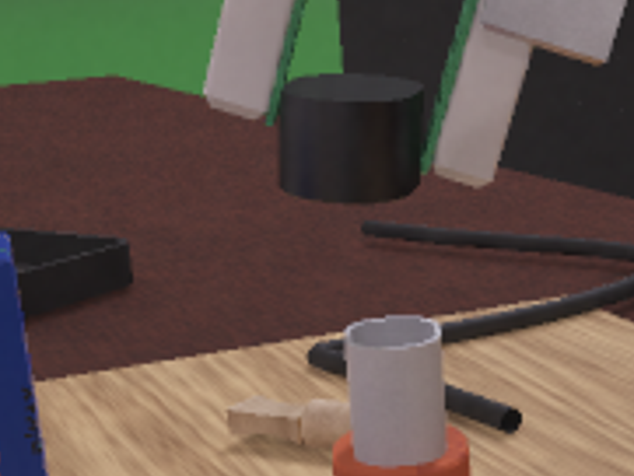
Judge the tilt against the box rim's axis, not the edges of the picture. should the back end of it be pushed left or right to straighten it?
left
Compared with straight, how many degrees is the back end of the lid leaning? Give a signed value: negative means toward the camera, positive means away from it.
-4°
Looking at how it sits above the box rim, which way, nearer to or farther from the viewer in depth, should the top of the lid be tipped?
Away from the viewer
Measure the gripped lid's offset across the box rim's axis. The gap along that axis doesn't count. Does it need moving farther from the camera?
No.
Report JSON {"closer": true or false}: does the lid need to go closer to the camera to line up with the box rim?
{"closer": true}
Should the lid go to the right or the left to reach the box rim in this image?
The right
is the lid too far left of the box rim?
yes
